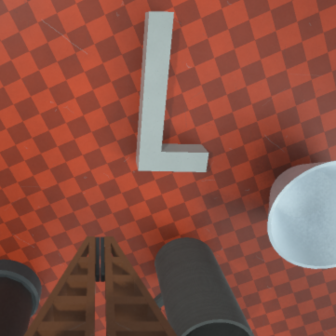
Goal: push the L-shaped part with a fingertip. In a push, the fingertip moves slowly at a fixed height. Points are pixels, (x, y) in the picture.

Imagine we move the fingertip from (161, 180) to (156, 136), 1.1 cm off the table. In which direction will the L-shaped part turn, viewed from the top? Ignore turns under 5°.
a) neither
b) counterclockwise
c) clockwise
a
